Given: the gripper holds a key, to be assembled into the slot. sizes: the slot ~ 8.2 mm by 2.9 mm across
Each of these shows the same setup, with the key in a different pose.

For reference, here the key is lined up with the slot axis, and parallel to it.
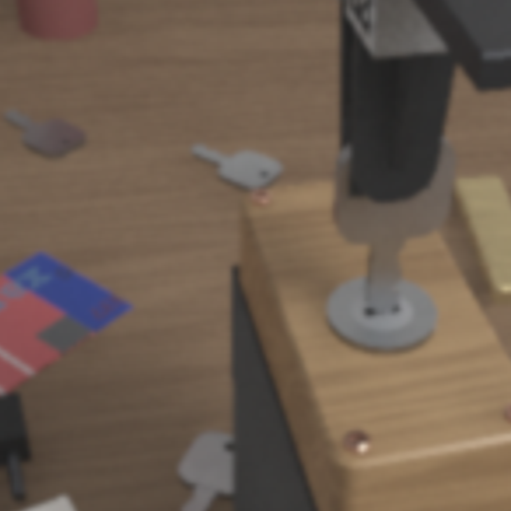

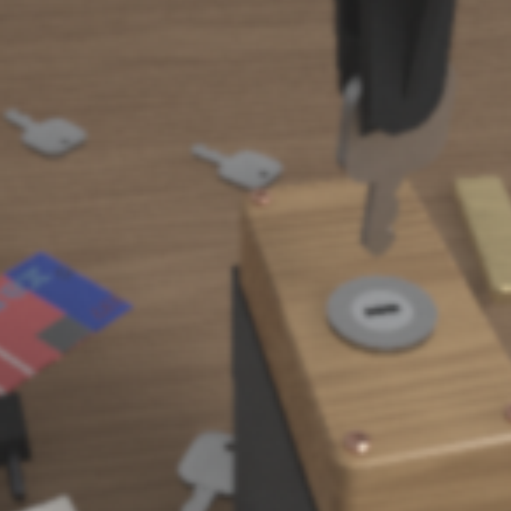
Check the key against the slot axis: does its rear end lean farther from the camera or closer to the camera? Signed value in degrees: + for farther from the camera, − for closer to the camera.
1
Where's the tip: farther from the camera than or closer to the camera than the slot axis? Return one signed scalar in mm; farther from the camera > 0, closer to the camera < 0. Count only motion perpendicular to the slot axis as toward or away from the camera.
-0.9
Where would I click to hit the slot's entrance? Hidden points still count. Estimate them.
[382, 310]

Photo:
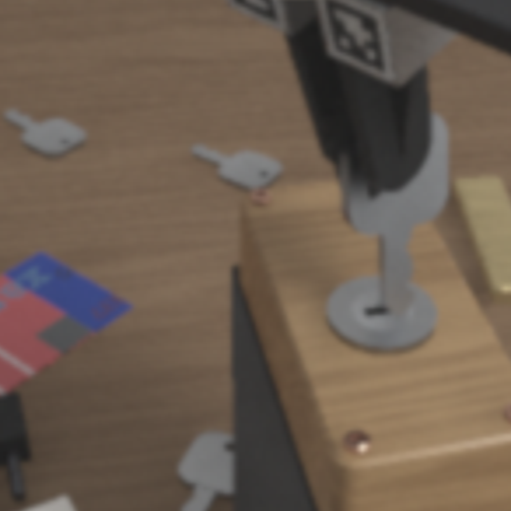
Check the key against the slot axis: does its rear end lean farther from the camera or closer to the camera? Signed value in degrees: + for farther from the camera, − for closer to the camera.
14
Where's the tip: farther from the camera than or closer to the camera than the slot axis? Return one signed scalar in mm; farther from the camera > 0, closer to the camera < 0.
-1.6
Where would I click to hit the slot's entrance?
[382, 310]
